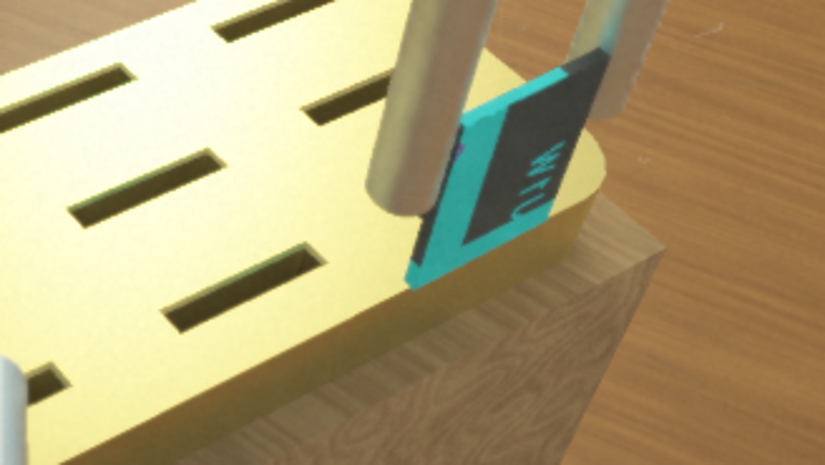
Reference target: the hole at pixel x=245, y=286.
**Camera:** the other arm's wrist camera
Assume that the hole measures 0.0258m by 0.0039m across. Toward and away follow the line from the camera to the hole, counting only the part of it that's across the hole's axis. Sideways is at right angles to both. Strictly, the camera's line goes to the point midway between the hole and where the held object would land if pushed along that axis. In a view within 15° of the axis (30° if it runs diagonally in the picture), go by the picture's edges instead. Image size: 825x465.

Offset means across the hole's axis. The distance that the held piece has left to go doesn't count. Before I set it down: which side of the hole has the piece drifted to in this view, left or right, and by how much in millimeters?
Right, 28.7 millimeters

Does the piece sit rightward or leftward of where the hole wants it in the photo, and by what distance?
Rightward, 28.7 mm

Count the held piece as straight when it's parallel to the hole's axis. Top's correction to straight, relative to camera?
5° away from the camera.
